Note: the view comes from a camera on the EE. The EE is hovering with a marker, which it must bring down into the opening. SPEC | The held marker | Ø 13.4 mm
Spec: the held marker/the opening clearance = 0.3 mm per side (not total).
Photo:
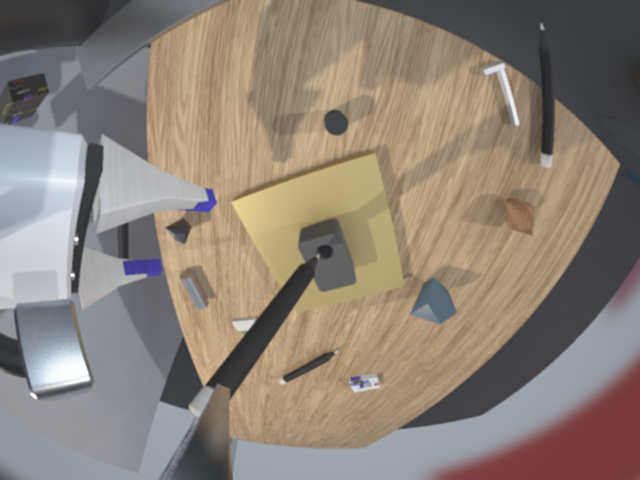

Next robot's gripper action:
Tilt the marker's rear end 21° right and 5° away from the camera, pivoting on its leading end. Move the marker 5.0 mm right and 3.3 mm away from the camera. Then push it straight in.
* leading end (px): (318, 254)
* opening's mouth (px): (324, 252)
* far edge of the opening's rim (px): (324, 259)
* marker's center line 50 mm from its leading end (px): (289, 294)
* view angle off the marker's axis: 38°
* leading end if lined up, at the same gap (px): (325, 257)
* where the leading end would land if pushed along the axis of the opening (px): (318, 249)
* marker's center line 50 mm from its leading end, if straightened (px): (318, 302)
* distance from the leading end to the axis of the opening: 6.0 mm
